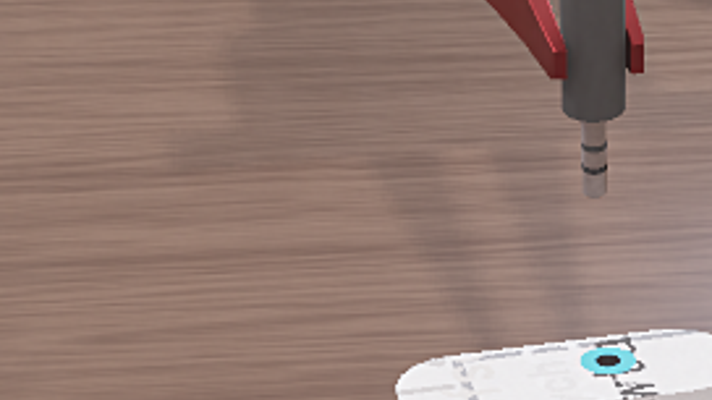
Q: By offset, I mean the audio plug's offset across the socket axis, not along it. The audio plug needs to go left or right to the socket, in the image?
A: Right

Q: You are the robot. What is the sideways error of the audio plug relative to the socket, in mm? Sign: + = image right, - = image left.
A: -1.6 mm

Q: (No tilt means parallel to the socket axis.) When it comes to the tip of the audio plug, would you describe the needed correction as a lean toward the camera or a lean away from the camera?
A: Toward
